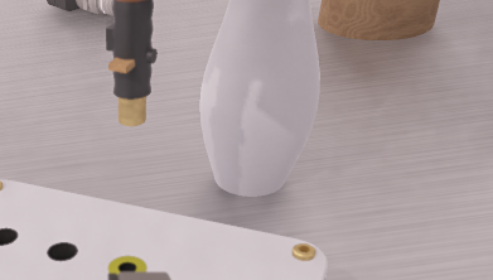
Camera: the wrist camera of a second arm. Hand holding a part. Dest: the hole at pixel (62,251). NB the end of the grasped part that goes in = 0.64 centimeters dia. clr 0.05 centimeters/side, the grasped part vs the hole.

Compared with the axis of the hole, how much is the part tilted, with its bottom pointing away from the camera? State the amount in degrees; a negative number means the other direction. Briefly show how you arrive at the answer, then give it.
Bottom at [131, 120]
20 mm back along its center line: [132, 33]
If it were straight, that would be at [130, 33]
The difference has a component of 0.1 px toward the camera
At about 1.68 px/mm, that's 0.1 / 1.68 = 0.1 mm
Its top leans asin(0.1 / 20) = 0° that way
Final answer: 0
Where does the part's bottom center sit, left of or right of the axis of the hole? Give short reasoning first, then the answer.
Bottom at [131, 120], hole at [62, 251]
Gap along the axis ≈ 23.0 mm
Pushed straight in, it lands at [133, 203]
Its miss has a component of 74.1 px right
Scale that way ≈ 4.12 px/mm
Offset = 74.1 / 4.12 = 18.0 mm
Final answer: right
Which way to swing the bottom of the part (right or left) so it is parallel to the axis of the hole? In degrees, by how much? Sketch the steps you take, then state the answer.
Bottom at [131, 120]
20 mm back along its center line: [132, 33]
If it were straight, that would be at [130, 33]
The difference has a component of 2.6 px right
At about 4.79 px/mm, that's 2.6 / 4.79 = 0.5 mm
Its top leans asin(0.5 / 20) = 1° that way, so its bottom points left
Final answer: right, 1 deg
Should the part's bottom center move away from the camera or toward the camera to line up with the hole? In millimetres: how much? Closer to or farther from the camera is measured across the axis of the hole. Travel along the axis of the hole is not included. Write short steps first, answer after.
Bottom at [131, 120], hole at [62, 251]
Gap along the axis ≈ 23.0 mm
Pushed straight in, it lands at [133, 203]
Its miss has a component of 43.0 px away from the camera
Scale that way ≈ 2.4 px/mm
Offset = 43.0 / 2.4 = 17.9 mm
Final answer: toward, 17.9 mm
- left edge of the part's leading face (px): [118, 121]
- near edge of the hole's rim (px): [62, 261]
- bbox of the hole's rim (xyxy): [46, 242, 78, 261]
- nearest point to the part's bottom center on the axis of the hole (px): [52, 165]
